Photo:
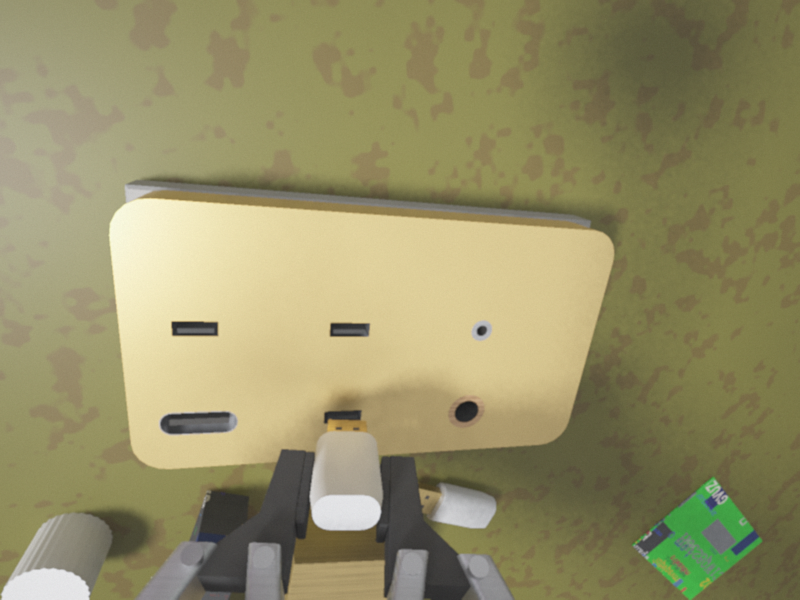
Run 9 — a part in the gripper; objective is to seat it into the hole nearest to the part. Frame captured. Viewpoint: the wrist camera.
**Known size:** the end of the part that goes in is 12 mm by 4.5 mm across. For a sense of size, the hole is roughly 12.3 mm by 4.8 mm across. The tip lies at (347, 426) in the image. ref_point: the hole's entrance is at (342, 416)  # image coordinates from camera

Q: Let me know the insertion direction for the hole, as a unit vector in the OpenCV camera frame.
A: [-0.23, -0.35, 0.91]
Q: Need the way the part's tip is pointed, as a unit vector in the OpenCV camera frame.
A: [-0.11, -0.22, 0.97]
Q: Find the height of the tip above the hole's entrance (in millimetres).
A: 6 mm
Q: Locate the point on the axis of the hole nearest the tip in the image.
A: (344, 427)
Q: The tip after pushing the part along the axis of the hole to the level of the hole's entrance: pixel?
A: (344, 416)
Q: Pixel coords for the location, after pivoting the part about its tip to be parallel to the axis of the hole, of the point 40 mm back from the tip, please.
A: (368, 527)
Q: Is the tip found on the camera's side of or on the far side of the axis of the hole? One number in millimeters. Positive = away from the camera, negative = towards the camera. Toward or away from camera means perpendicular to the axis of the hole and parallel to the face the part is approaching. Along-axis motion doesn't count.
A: 0
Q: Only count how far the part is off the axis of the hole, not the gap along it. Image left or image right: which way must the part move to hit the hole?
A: Image left
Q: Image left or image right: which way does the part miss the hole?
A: Image right
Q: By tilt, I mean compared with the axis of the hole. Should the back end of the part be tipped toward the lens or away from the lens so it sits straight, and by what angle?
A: Away from the lens, 9°
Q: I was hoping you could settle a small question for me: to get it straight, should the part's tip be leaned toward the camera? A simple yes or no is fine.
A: Yes
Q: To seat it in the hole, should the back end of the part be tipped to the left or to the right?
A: right
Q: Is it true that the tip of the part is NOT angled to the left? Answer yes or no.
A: yes
